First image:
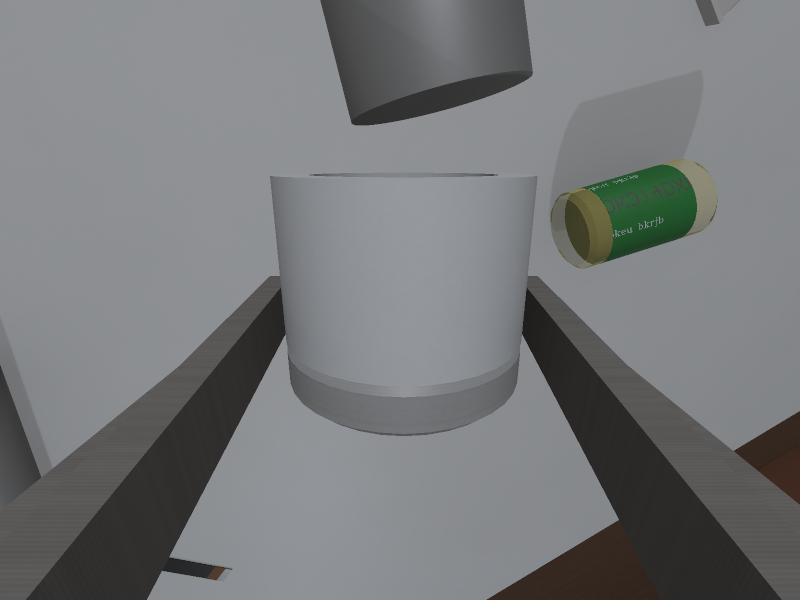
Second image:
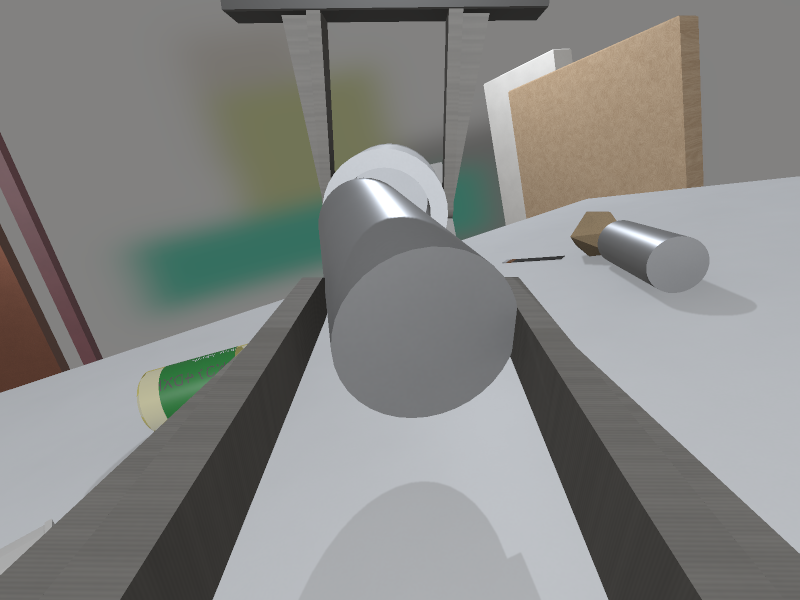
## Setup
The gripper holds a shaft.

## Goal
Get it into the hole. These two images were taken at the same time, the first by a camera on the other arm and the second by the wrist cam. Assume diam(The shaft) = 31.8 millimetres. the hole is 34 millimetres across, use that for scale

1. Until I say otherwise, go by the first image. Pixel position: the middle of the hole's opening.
[403, 174]
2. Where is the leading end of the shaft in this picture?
[438, 101]
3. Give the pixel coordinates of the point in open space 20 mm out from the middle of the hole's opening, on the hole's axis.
[403, 49]
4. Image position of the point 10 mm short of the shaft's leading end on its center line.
[426, 38]
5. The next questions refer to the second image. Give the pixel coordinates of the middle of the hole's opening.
[385, 215]
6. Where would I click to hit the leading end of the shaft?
[365, 225]
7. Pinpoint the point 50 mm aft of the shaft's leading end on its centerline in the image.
[392, 274]
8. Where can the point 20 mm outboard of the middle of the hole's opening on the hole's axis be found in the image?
[381, 228]
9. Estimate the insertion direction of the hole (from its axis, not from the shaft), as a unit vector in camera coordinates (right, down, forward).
[0.01, -0.39, 0.92]
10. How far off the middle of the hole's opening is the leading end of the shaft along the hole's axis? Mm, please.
12 mm
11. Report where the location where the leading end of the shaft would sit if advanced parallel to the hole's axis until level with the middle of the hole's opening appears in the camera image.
[368, 217]
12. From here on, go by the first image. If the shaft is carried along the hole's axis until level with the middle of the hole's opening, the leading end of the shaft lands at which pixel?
[437, 174]
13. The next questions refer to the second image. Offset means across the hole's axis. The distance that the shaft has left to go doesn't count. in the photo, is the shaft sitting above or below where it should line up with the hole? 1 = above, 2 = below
2
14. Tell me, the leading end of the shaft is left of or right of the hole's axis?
left
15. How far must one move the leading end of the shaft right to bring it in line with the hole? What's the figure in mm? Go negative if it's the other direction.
6
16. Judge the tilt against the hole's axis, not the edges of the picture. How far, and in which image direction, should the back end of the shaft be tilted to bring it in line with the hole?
13° to the left
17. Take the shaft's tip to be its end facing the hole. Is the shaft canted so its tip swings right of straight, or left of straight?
Left
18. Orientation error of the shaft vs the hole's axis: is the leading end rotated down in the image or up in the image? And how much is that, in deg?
0°
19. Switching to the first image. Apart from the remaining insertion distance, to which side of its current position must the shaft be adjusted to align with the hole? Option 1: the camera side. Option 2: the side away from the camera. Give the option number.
1
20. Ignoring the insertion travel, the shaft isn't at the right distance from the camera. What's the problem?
It's too far from the camera.
